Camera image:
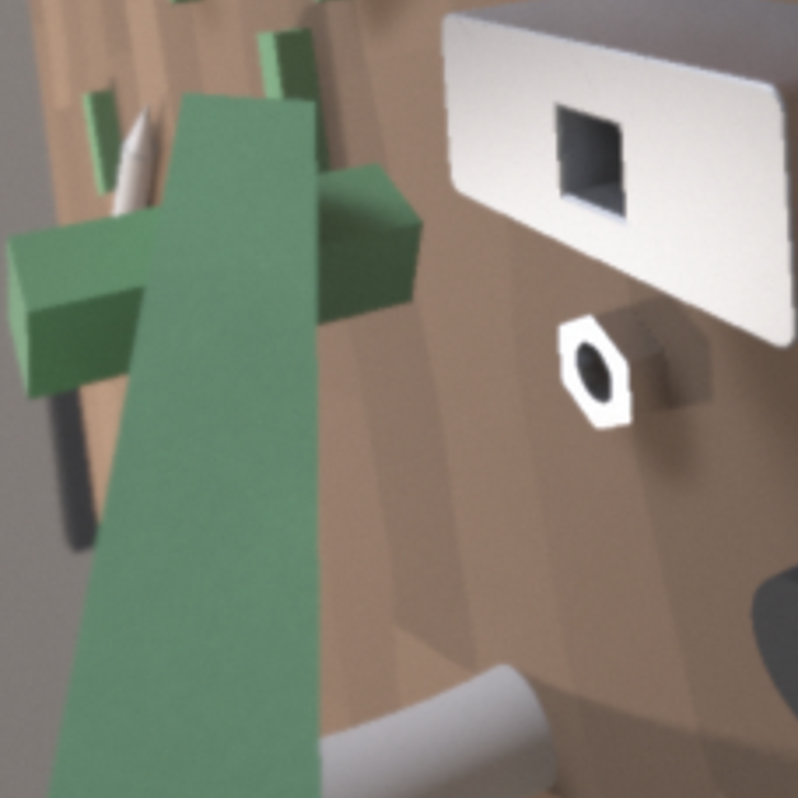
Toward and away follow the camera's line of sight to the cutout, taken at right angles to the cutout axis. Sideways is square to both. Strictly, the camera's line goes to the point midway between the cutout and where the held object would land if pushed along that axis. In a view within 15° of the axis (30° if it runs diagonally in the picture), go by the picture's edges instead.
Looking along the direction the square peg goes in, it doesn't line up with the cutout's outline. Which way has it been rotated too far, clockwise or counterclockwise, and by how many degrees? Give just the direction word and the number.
clockwise 21

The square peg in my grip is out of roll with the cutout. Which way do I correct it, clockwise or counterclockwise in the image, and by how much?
Counterclockwise, by 21°.

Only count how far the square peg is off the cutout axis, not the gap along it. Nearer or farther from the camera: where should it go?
nearer

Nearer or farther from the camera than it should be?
farther

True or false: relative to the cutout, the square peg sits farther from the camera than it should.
True

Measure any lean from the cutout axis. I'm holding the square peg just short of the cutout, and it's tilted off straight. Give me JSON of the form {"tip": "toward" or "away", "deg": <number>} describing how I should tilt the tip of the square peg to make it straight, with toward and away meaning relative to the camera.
{"tip": "away", "deg": 2}

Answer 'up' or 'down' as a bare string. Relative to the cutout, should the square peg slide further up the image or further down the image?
up

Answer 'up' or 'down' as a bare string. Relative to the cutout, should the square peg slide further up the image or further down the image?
up

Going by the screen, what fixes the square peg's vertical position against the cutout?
Bring it higher
